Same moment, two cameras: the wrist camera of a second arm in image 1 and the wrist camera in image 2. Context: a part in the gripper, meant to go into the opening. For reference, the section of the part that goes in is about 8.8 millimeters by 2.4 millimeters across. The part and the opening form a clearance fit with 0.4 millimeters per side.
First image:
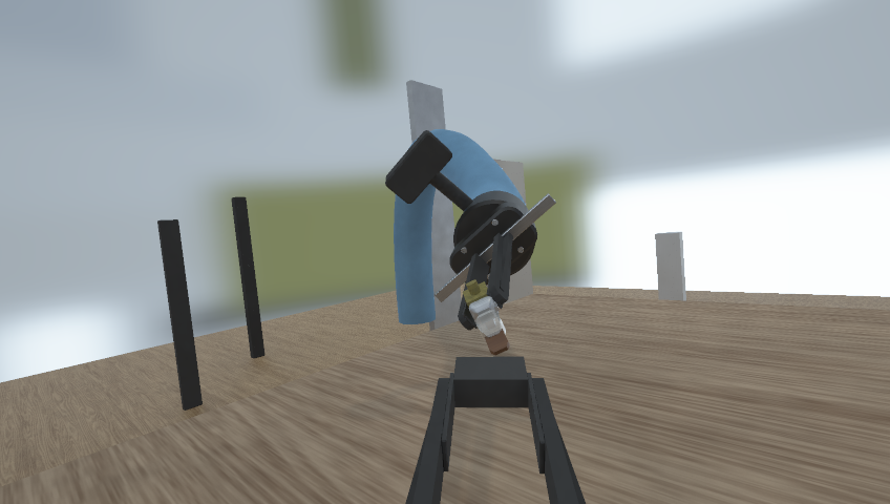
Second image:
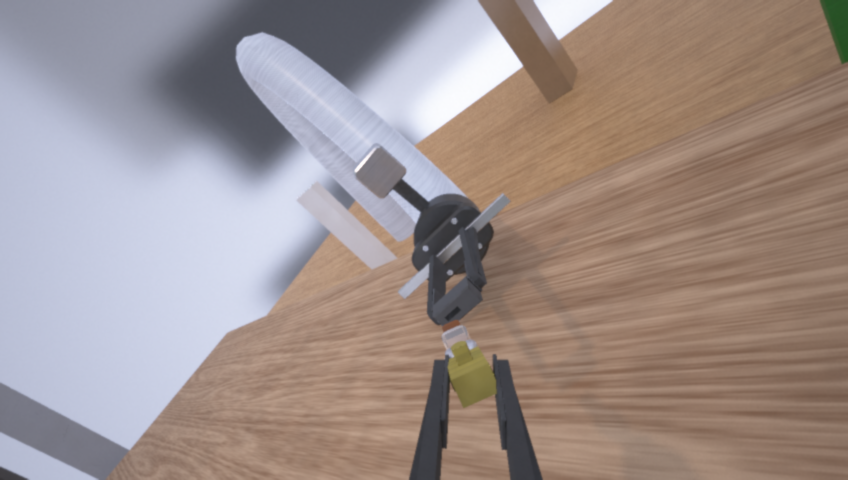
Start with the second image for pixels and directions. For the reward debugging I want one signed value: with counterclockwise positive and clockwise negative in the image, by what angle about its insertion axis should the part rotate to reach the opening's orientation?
21°
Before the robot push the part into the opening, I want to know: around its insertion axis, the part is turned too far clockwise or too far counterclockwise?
Too far clockwise
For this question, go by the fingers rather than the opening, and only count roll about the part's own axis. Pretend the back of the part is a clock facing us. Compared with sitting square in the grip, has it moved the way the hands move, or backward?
It has moved backward, 21°.
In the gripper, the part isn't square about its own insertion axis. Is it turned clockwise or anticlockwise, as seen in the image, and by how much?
anticlockwise, 21°
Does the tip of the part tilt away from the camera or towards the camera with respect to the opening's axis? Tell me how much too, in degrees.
away, 7°
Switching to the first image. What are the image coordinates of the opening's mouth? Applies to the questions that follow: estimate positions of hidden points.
[499, 369]
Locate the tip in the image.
[501, 351]
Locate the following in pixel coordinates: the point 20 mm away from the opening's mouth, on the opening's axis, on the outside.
[497, 343]
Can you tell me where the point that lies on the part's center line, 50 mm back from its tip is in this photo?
[481, 303]
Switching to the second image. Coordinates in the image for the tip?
[450, 323]
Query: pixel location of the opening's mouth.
[452, 313]
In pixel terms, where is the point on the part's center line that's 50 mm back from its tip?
[468, 368]
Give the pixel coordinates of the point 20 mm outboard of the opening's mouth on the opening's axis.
[453, 331]
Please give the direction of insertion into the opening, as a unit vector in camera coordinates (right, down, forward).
[0.05, -0.23, 0.97]
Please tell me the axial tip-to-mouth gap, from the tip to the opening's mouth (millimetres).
11.7 mm
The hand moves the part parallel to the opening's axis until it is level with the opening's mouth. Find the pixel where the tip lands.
[449, 314]
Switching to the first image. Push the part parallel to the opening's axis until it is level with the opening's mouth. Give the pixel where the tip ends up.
[502, 366]
